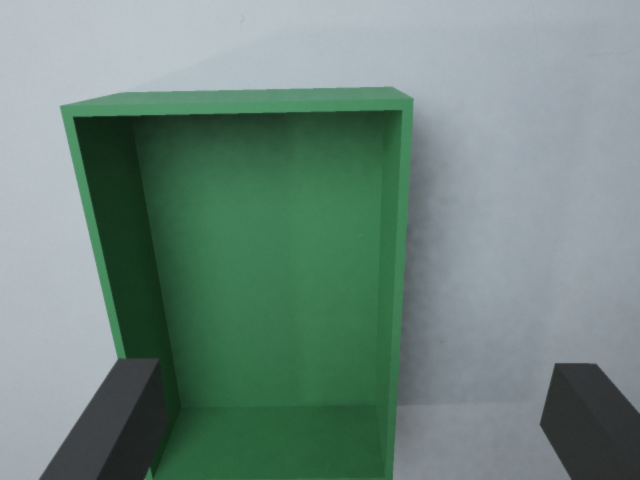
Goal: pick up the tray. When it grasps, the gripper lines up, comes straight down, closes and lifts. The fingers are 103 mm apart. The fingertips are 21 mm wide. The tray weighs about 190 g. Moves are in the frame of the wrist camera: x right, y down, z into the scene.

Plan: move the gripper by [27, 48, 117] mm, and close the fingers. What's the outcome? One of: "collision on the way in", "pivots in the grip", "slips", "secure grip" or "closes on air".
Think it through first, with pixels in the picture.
Open fingertips: [291, 407] and [487, 409]
Their height above the table: 44 mm
Way in: clear.
The fingers overlap it by 13 mm from their tips.
Width at the pads: 3 mm
Once gripped, the pads press on it head-on.
Weight: about 190 g
Center of mass: [264, 288], 88 mm horizontally from the middle of where it's gripped
The pads can hold that.
Answer: secure grip

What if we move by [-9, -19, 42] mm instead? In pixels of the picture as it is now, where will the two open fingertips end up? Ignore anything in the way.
[181, 296] and [463, 299]

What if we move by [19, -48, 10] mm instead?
[243, 213] and [593, 217]
